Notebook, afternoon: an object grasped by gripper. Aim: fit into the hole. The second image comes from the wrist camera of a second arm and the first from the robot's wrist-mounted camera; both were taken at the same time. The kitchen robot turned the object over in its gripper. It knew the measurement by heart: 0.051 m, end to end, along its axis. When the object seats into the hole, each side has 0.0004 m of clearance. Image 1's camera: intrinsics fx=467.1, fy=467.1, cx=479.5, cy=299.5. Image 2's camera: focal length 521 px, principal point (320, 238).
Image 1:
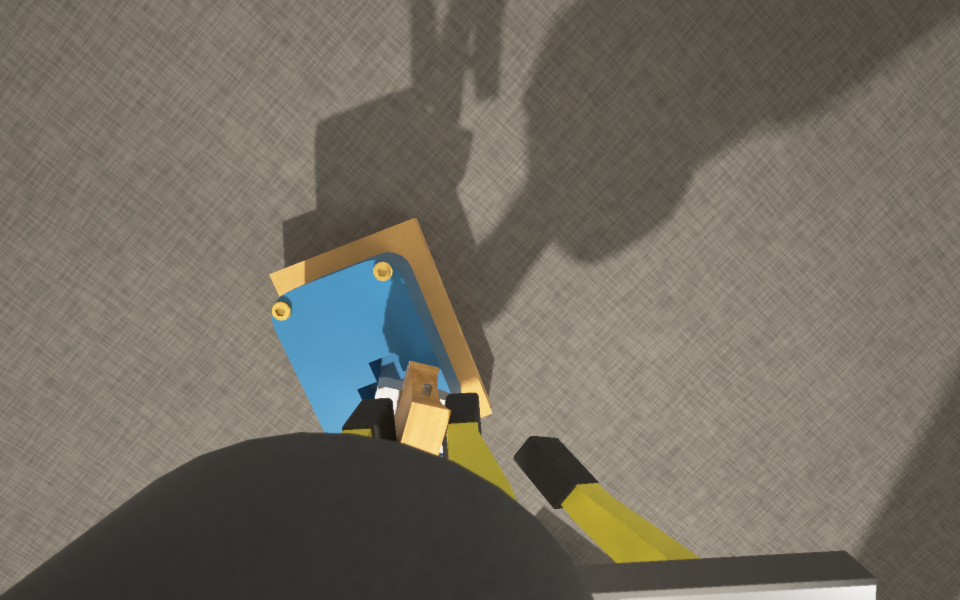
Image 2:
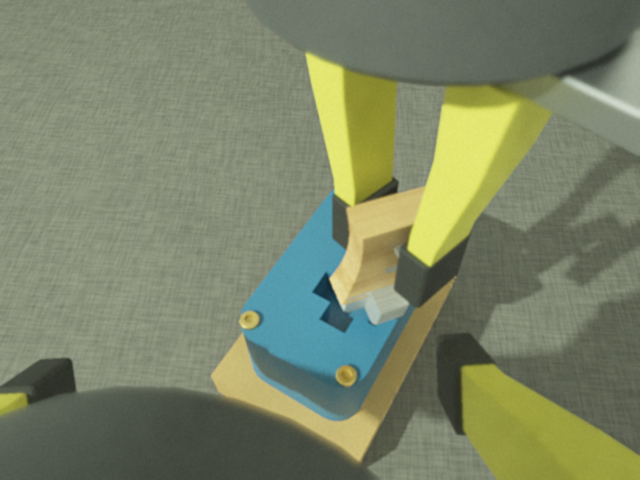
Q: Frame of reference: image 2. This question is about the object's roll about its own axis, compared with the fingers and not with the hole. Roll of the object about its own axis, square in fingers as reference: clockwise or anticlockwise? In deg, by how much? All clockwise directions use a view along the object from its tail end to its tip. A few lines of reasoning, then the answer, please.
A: Across its tip, its midline runs from (344, 303) to (394, 287)
Square in the fingers, that would run from (349, 311) to (388, 279)
So it's rolled about 20° clockwise
Answer: 20° clockwise
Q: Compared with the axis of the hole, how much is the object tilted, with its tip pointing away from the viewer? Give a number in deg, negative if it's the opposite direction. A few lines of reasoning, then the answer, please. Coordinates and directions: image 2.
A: If it were straight, the object would be seen about 29° from end-on
It's seen about 28° from end-on
Its tail end leans 29 - 28 = 1° toward the viewer, so its tip points away from the viewer
Answer: 1
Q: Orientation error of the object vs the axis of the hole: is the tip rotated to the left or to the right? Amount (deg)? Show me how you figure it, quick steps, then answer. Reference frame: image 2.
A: Tip at (369, 295)
50 mm back along its center line: (403, 211)
If it were straight, that would be at (385, 203)
The difference has a component of 18.9 px to the right
At about 3.86 px/mm, that's 18.9 / 3.86 = 4.9 mm
Its tail end leans asin(4.9 / 50) = 6° that way, so its tip points to the left
Answer: 6° left
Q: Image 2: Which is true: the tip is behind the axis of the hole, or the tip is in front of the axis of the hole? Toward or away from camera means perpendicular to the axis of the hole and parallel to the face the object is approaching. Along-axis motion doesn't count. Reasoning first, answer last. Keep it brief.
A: Image 2: tip at (369, 295), hole at (349, 297)
Image 1: tip at (412, 393), hole at (395, 389)
Let g be the gap along the axis, d the offset away from image 2's camera, and s the offset to the right in image 2
s ≈ 6.7 mm
In image 2 it looks 1.6 mm out along the axis: 0.48 g + 0.88 d - 0.03 s = 1.6
In image 1 it looks -0.2 mm out along the axis: 0.37 g - 0.46 d - 0.81 s = -0.2
Solving: g = 9.9 mm, d = -3.4 mm
Answer: In front
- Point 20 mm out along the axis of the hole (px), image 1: (388, 410)
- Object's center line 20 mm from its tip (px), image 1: (413, 413)
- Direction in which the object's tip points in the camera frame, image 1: [-0.16, -0.13, 0.98]
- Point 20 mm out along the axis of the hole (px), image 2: (352, 269)
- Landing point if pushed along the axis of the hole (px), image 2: (367, 308)
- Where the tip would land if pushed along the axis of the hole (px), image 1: (414, 383)
